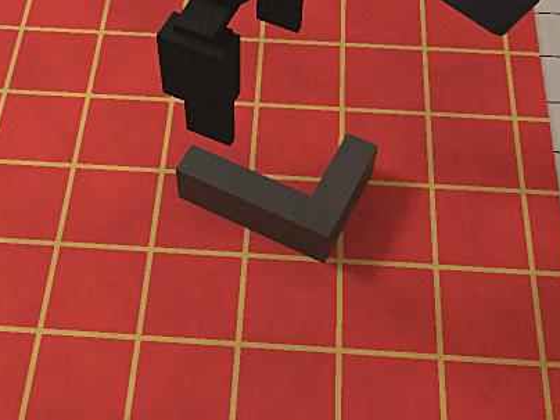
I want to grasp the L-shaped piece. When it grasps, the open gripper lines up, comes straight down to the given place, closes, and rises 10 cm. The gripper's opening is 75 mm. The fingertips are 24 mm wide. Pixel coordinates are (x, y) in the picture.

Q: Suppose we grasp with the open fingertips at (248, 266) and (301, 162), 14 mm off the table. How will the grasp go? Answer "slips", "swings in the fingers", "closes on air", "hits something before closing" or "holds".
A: holds
